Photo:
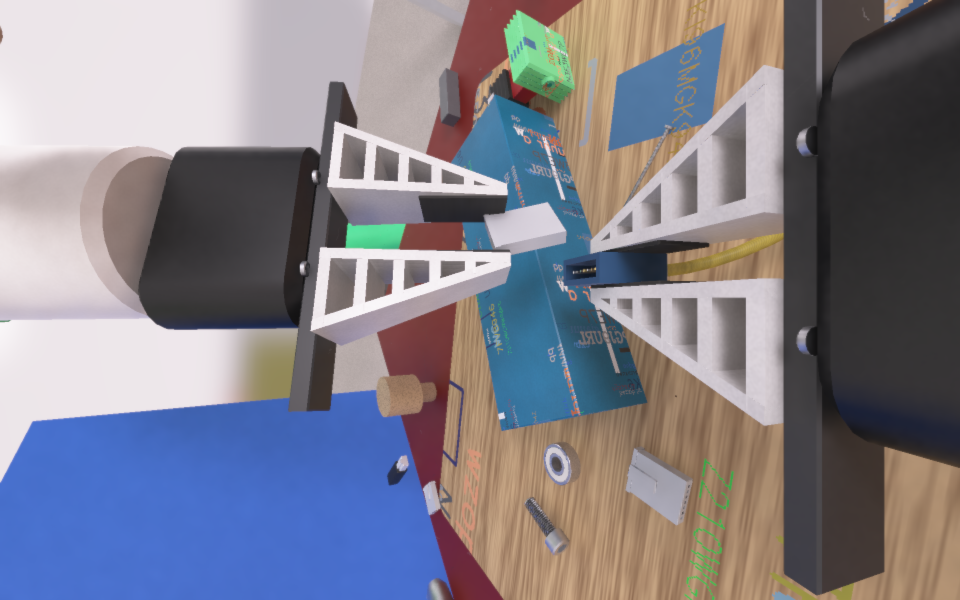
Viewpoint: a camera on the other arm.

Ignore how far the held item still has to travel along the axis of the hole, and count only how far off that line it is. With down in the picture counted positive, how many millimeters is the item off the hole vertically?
-17 mm
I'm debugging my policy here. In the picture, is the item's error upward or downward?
Upward
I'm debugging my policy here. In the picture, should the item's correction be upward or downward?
Downward
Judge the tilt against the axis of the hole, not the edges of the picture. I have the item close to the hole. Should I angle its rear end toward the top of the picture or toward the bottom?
Top
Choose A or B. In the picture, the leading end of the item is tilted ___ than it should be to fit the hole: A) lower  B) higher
B
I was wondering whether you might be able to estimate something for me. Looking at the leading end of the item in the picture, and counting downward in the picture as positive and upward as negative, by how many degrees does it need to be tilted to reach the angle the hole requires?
+14°
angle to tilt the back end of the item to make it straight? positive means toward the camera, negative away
+8°
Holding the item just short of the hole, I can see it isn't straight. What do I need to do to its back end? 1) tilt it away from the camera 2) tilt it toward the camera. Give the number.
2
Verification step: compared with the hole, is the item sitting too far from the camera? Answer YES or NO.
YES
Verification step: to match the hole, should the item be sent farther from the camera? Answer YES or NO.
NO
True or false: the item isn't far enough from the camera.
False
